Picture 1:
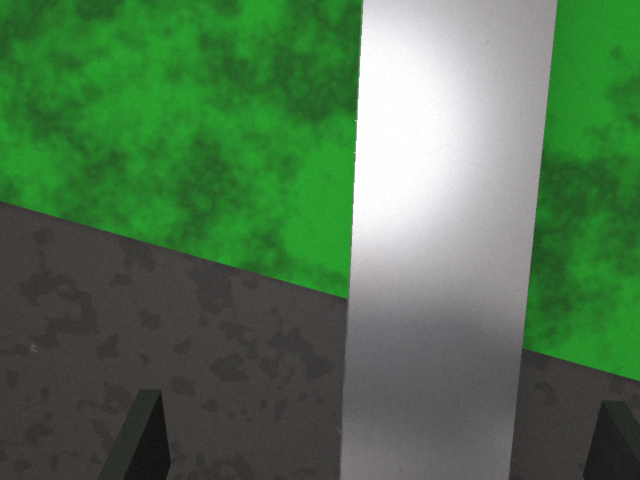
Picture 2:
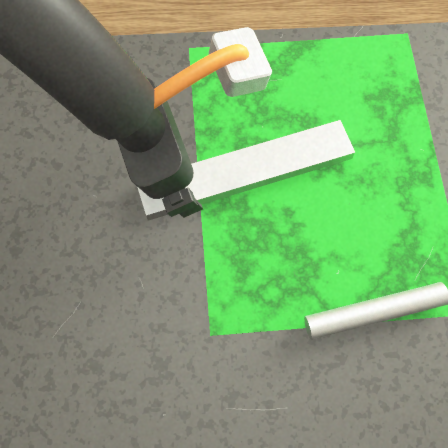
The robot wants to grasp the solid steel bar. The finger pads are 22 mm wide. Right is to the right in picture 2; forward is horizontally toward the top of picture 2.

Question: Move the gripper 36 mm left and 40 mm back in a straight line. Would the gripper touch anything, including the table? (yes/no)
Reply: no
